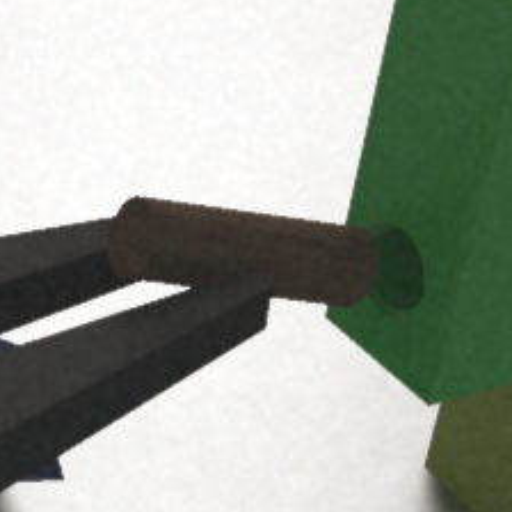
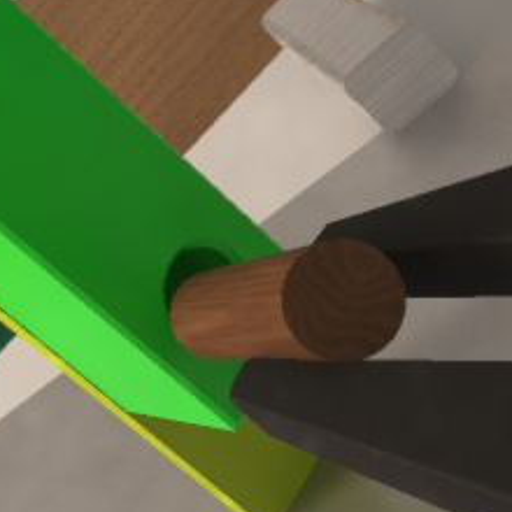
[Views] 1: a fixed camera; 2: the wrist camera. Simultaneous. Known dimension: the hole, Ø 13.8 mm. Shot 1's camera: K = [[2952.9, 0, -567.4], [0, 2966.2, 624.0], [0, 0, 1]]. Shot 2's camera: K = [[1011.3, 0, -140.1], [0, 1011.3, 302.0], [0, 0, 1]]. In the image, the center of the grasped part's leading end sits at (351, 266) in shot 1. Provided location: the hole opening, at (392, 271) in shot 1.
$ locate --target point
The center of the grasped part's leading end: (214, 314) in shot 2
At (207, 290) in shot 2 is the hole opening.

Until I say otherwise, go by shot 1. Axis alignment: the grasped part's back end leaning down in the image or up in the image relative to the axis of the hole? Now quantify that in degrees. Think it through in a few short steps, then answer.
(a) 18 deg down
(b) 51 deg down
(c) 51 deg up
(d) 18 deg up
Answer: Tip at (351, 266)
30 mm back along its center line: (196, 246)
If it were straight, that would be at (196, 306)
The difference has a component of 58.5 px up in the image
At about 6.26 px/mm, that's 58.5 / 6.26 = 9.3 mm
Its back end leans asin(9.3 / 30) = 18° that way, so its tip points down in the image
Final answer: d

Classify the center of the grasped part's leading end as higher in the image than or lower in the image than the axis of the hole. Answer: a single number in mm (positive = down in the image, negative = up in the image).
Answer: -2.3

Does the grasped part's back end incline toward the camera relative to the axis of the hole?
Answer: Yes

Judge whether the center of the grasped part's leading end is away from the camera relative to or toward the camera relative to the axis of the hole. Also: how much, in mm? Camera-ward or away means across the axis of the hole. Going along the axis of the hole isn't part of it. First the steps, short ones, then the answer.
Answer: Shot 1: tip at (351, 266), hole at (392, 271)
Shot 2: tip at (214, 314), hole at (207, 290)
Let g be the gap along the axis, d the offset away from shot 1's camera, and s the offset downward in shot 1
s ≈ -2.3 mm
In shot 1 it looks 6.0 mm out along the axis: 0.81 g + 0.59 d = 6.0
In shot 2 it looks 3.7 mm across the axis (down is positive): 1.0 d - 0.02 s = 3.7
Solving: g = 4.7 mm, d = 3.7 mm
Final answer: Away, 3.7 mm

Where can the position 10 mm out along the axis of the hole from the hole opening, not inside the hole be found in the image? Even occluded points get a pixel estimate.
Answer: (341, 284)

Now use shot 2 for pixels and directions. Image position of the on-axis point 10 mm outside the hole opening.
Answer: (250, 289)

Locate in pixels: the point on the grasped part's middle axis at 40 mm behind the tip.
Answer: (334, 301)

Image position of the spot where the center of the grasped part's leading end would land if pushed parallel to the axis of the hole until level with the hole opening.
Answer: (195, 314)

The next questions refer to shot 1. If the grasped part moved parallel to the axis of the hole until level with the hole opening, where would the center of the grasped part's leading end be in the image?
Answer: (375, 260)

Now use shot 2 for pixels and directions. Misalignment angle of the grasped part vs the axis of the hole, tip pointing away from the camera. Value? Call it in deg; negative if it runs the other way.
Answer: +18
